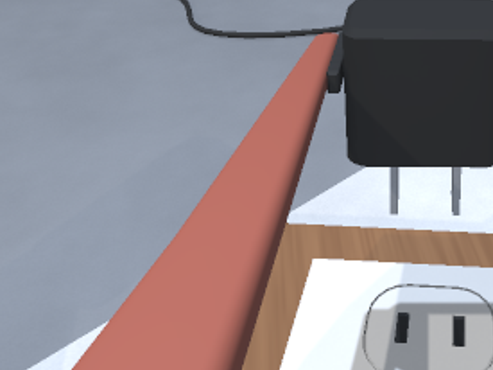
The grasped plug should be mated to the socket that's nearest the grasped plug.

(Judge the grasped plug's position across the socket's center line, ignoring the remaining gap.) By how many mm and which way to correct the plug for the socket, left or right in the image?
1 mm right

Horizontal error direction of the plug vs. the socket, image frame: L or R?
L

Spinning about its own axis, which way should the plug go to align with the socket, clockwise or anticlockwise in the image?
It should go clockwise.

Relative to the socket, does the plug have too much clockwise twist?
No.

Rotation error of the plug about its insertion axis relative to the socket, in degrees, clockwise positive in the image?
-4

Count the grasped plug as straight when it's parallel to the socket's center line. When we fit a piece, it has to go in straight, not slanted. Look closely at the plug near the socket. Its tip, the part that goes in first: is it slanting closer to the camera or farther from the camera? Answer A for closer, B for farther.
B
